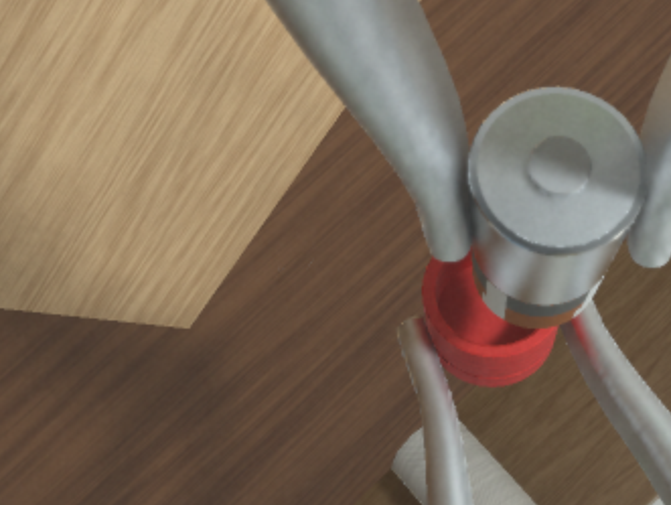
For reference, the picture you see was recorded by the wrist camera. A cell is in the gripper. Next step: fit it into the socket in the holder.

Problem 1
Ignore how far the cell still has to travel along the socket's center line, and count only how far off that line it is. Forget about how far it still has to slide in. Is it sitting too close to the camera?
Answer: Yes
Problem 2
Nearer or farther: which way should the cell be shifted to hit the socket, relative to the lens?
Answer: Farther
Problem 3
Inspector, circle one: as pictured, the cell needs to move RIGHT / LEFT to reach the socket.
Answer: Left
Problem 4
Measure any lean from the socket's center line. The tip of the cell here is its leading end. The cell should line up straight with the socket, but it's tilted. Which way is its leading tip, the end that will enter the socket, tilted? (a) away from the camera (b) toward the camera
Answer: a
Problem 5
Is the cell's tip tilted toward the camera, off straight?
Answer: No.
